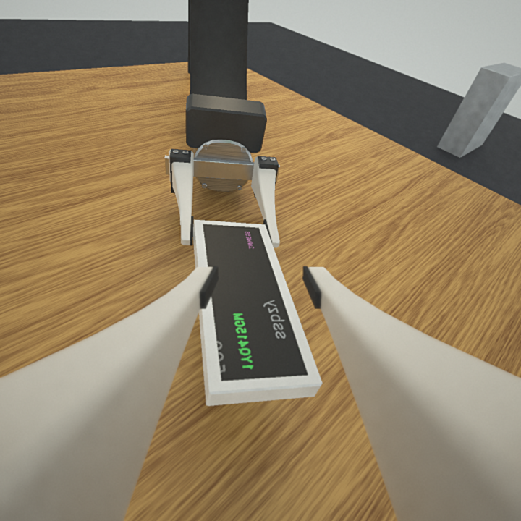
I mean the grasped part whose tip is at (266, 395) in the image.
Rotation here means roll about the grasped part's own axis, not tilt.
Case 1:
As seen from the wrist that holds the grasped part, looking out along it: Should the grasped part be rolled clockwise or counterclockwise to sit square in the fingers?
Clockwise
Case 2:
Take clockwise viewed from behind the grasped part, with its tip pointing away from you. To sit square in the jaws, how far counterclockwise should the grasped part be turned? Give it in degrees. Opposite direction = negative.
-4
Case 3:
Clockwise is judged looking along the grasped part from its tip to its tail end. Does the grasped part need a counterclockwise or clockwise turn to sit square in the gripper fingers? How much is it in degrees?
Counterclockwise, 4°
